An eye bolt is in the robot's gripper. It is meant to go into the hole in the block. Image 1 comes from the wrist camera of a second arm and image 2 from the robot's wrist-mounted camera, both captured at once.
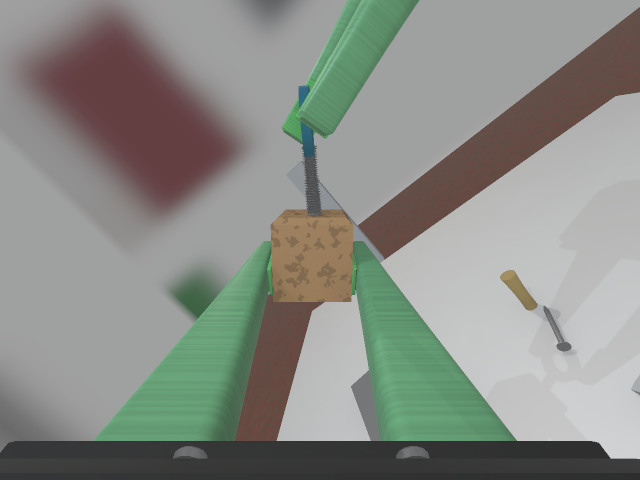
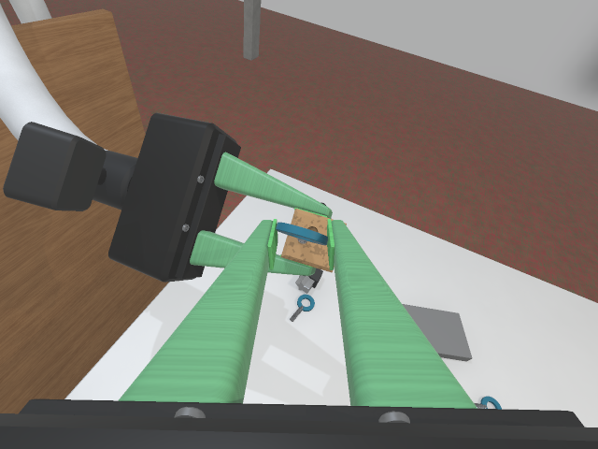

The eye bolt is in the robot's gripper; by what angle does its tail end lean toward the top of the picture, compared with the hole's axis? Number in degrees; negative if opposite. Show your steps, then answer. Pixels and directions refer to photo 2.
Leading end at (303, 238)
30 mm back along its center line: (302, 234)
If it were straight, that would be at (302, 239)
The difference has a component of 5.1 px toward the top of the picture
At about 2.19 px/mm, that's 5.1 / 2.19 = 2.3 mm
Its tail end leans asin(2.3 / 30) = 4° that way, so its leading end points toward the bottom of the picture
Answer: 4
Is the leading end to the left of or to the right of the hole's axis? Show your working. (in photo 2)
Leading end at (303, 238), hole at (312, 232)
Gap along the axis ≈ 0.4 mm
Pushed straight in, it lands at (303, 238)
Its miss has a component of 9.0 px left
Scale that way ≈ 1.78 px/mm
Offset = 9.0 / 1.78 = 5.1 mm
Answer: Left
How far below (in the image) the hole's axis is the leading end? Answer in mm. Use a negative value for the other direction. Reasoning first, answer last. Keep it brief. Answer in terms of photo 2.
Leading end at (303, 238), hole at (312, 232)
Gap along the axis ≈ 0.4 mm
Pushed straight in, it lands at (303, 238)
Its miss has a component of 6.4 px toward the bottom of the picture
Scale that way ≈ 1.78 px/mm
Offset = 6.4 / 1.78 = 3.6 mm
Answer: 3.6
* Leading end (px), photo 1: (314, 214)
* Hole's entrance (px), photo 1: (302, 213)
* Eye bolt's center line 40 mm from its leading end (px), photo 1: (305, 101)
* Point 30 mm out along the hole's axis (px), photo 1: (301, 133)
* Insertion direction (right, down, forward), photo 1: [0.00, 0.98, 0.21]
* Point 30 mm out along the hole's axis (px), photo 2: (313, 231)
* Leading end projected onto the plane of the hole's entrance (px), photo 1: (314, 215)
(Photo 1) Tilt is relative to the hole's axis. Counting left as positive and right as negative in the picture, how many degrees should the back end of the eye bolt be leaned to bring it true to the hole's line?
-4°
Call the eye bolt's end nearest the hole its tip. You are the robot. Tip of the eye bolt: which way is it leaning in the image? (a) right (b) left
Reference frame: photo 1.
a
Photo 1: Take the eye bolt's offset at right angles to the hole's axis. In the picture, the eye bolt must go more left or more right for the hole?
More left
